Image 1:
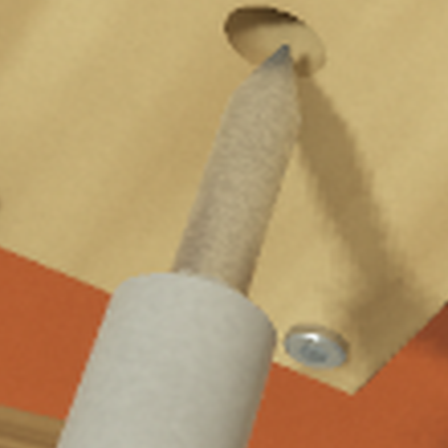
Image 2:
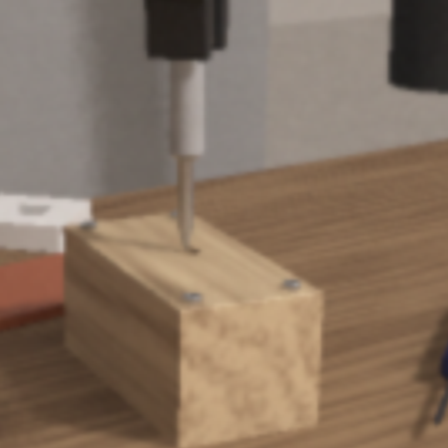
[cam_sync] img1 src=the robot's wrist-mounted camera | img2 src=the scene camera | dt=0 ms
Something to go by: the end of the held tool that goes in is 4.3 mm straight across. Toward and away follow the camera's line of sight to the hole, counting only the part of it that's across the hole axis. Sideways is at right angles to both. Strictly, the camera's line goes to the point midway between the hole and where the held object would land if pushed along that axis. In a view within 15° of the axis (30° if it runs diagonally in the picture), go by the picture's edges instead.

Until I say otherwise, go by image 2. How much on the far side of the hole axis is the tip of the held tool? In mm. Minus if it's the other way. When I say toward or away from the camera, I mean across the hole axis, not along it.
-0.4

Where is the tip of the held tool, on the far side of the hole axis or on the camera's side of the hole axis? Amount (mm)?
Camera's side, 0.4 mm

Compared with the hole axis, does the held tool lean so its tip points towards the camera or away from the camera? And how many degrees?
0 degrees

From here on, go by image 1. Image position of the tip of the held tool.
(285, 47)

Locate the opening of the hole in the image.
(276, 42)

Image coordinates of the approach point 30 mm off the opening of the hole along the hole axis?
(165, 372)

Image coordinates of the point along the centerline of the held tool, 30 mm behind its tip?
(178, 378)

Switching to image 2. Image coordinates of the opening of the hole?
(187, 251)

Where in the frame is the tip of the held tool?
(185, 251)

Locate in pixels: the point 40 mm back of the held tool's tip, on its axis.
(186, 92)

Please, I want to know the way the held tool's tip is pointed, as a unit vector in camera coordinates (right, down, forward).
[-0.01, 0.92, 0.40]

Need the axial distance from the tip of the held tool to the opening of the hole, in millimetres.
0.2 mm

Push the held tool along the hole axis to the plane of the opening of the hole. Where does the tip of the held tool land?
(185, 251)

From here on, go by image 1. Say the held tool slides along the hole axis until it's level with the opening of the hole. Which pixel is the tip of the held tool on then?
(286, 46)
